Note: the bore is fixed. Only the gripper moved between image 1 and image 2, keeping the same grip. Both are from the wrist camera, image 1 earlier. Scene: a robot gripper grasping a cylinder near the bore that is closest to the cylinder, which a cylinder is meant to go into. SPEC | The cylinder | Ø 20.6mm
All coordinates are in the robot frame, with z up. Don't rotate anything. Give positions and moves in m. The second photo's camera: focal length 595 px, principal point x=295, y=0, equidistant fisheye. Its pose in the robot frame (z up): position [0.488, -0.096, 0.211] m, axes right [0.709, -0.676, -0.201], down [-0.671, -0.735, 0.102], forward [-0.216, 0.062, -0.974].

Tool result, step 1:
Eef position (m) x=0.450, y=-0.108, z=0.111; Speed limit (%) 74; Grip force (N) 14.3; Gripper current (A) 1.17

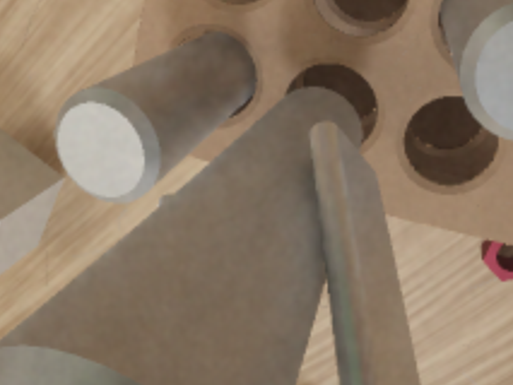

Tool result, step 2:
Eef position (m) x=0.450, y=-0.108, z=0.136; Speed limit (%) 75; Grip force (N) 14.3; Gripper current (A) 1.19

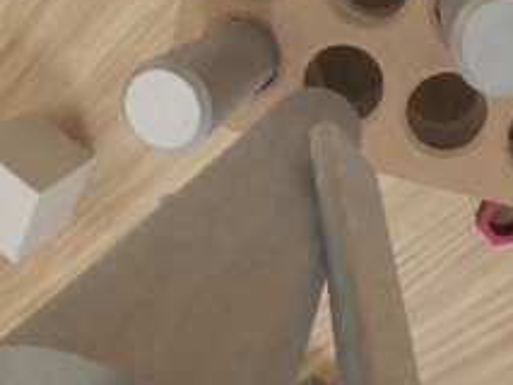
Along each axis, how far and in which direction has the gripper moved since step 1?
x=0.000, y=0.000, z=0.025
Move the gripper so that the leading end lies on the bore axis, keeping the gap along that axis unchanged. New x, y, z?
x=0.451, y=-0.108, z=0.136
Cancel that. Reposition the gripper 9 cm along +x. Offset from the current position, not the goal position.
x=0.090, y=0.000, z=0.000
